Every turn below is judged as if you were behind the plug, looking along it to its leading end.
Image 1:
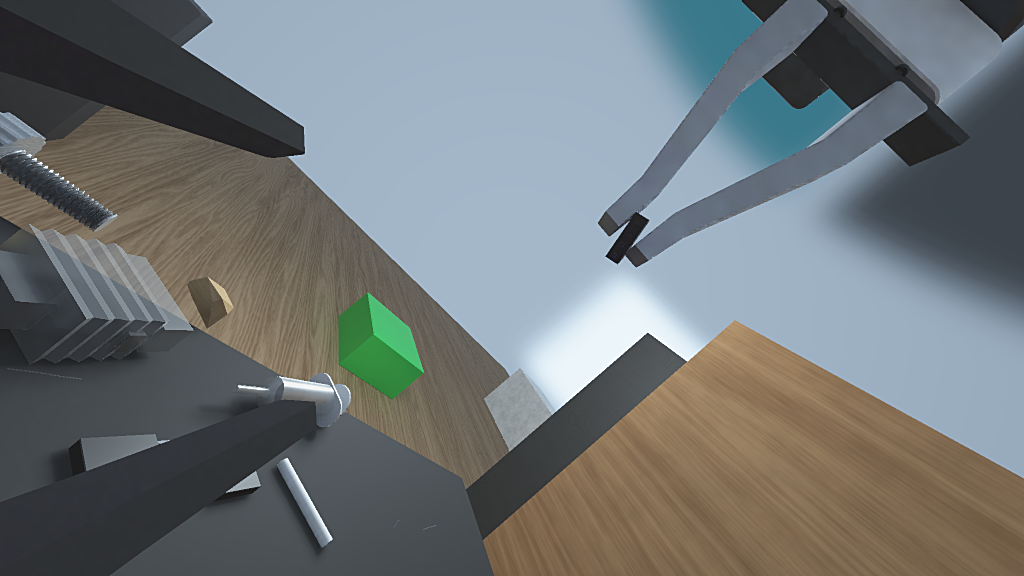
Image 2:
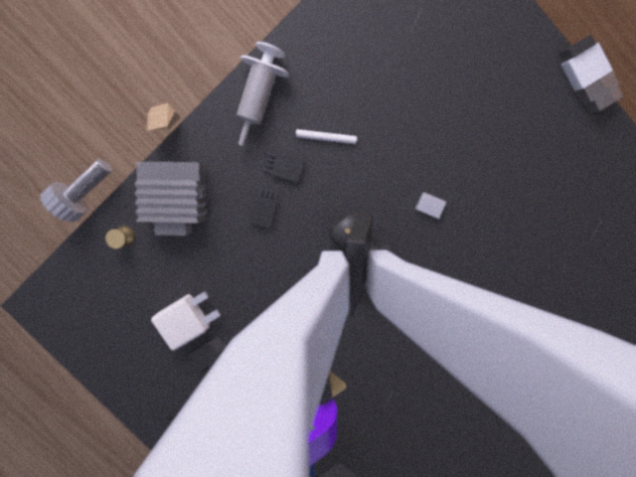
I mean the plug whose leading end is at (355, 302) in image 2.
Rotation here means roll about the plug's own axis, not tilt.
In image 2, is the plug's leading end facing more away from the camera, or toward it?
away
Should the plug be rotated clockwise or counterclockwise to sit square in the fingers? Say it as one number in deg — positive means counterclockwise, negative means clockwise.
+16
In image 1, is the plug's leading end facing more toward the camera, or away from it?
toward
